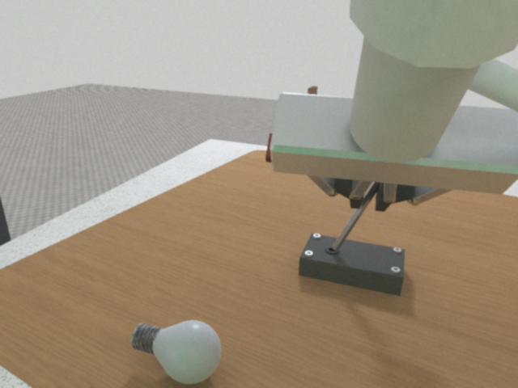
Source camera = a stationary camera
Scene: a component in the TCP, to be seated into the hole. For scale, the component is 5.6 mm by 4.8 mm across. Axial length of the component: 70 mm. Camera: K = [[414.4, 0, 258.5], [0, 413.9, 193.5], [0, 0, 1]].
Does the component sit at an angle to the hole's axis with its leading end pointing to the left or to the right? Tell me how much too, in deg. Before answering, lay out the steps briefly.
Leading end at (334, 248)
50 mm back along its center line: (370, 194)
If it were straight, that would be at (341, 184)
The difference has a component of 29.8 px to the right
At about 1.53 px/mm, that's 29.8 / 1.53 = 19.5 mm
Its back end leans asin(19.5 / 50) = 23° that way, so its leading end points to the left
Final answer: Left, 23°
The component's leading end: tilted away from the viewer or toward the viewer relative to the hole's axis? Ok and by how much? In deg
Away, 3°
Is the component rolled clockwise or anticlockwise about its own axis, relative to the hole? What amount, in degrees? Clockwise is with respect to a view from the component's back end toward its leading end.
Can't tell exactly from this view: somewhere between 34° clockwise and 26° anticlockwise. A closer look or another angle would help.
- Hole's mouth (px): (332, 249)
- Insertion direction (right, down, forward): [-0.02, 0.92, 0.39]
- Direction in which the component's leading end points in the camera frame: [-0.39, 0.79, 0.48]
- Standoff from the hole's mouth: 2.3 mm
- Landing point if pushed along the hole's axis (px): (334, 251)
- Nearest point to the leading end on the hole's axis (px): (332, 246)
